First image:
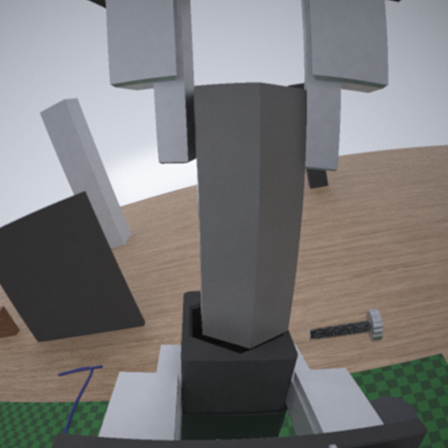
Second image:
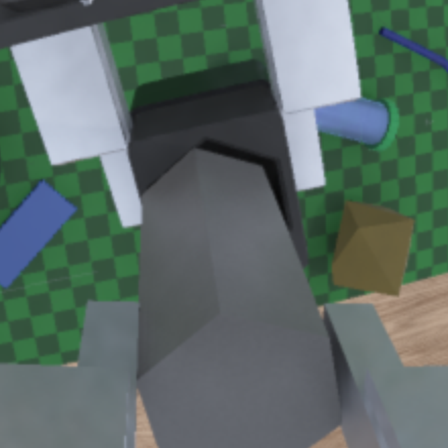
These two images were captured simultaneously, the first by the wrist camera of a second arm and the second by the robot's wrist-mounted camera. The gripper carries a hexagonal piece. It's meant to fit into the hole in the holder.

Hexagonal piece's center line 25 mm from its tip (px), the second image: x=218, y=262
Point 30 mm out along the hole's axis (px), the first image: x=241, y=234
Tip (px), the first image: x=242, y=318

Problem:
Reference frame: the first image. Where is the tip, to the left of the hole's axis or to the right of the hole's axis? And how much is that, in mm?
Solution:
2.7 mm right

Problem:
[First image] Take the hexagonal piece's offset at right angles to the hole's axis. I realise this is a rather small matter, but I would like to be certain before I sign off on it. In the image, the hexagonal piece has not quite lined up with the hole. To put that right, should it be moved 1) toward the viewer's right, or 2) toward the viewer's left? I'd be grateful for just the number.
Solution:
2
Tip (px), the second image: x=209, y=212
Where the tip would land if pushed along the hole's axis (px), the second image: x=209, y=211
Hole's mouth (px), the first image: x=234, y=320

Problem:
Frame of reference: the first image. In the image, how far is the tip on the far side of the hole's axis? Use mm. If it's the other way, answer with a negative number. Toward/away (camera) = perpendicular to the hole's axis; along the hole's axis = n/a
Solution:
0.5
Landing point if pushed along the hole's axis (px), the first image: x=242, y=319
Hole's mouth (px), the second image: x=221, y=208
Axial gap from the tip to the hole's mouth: 0.7 mm

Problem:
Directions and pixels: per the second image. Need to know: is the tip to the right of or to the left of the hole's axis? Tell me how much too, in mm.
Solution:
2.7 mm left

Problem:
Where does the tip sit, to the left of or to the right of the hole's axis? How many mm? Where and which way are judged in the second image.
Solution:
2.7 mm left

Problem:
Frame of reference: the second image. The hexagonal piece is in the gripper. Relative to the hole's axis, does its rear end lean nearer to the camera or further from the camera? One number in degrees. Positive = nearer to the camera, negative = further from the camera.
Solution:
0

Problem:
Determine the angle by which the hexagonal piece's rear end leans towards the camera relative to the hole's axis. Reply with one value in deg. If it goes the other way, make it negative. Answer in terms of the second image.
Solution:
0
